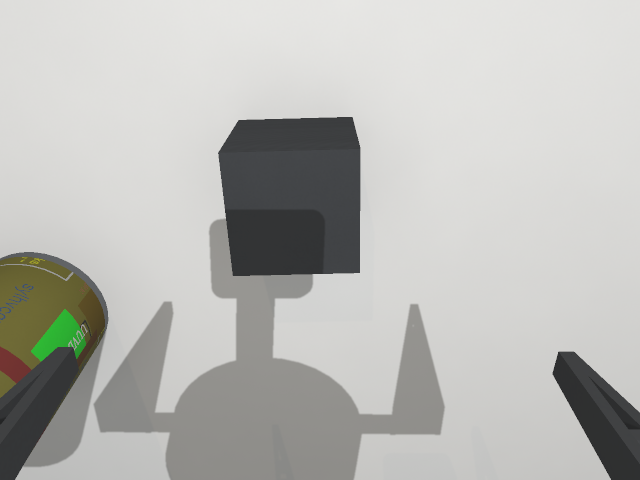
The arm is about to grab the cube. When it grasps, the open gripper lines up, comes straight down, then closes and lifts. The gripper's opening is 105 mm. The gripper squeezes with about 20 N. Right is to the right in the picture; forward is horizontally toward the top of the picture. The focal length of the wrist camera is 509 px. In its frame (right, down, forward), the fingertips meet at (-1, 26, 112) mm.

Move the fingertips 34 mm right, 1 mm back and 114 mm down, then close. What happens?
A finger hits the cube on the way in.
